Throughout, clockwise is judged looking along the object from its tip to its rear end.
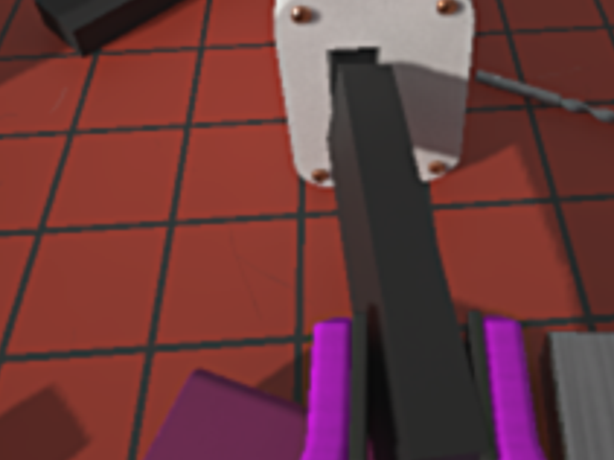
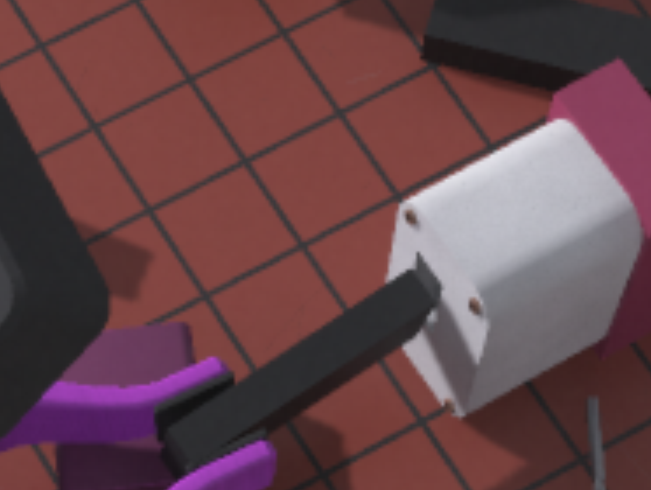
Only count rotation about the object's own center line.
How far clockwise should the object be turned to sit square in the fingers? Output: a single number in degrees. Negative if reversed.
10.7

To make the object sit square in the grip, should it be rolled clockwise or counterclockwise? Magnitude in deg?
clockwise, 10.7°
